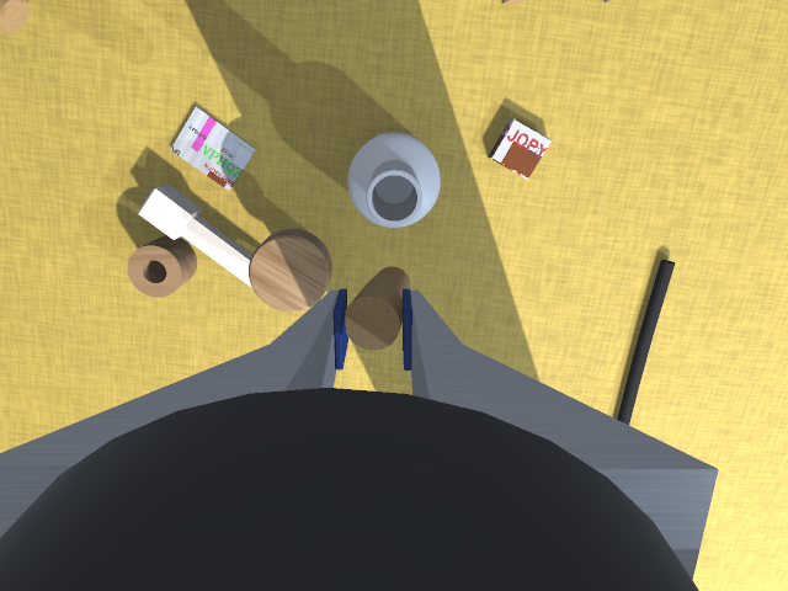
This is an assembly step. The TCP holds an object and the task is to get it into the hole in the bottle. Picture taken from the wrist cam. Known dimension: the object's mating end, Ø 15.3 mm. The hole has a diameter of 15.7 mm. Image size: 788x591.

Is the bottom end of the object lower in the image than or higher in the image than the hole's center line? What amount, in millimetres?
28.5 mm lower
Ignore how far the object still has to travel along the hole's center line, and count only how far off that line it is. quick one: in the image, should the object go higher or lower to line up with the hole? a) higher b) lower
a
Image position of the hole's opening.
(394, 198)
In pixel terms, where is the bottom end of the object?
(392, 283)
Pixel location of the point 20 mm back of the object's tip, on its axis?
(382, 303)
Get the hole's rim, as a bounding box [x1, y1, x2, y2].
[371, 175, 417, 221]
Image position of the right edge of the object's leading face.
(410, 284)
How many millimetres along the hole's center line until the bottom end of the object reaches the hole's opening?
Unclear when looking along the axis: probably 0 to 10 mm. A look from the side would help.
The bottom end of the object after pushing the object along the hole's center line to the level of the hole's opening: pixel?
(392, 278)
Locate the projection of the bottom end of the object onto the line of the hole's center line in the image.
(394, 201)
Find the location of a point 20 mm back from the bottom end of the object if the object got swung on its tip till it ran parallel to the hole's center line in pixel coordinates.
(392, 303)
